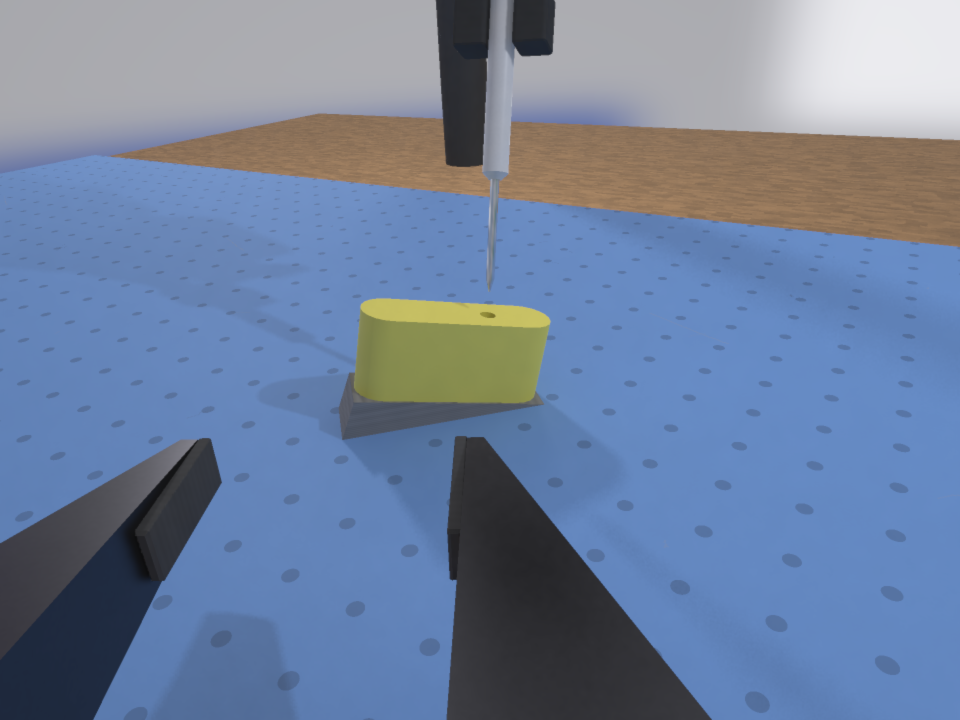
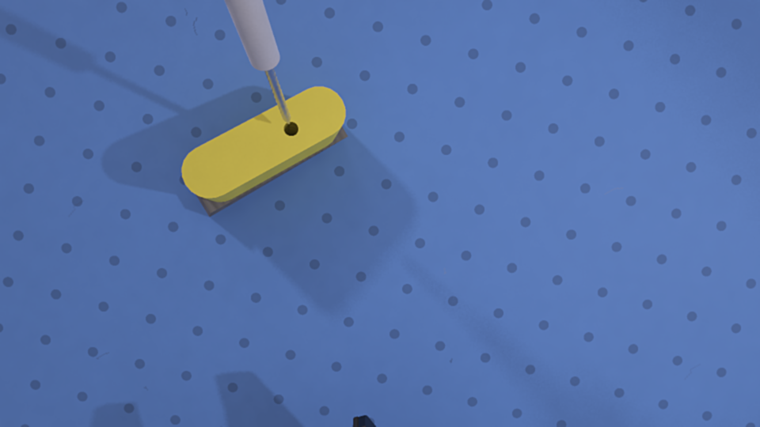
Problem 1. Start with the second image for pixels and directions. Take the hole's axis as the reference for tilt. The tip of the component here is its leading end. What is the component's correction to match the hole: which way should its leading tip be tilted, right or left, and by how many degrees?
Left, 11 degrees
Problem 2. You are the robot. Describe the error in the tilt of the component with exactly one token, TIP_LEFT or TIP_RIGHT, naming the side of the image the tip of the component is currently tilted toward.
TIP_RIGHT
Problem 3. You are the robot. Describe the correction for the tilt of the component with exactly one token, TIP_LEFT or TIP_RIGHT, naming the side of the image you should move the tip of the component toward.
TIP_LEFT
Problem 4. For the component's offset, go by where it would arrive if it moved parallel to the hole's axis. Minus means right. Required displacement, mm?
-1 mm
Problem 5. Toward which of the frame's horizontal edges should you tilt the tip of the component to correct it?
Toward the top edge
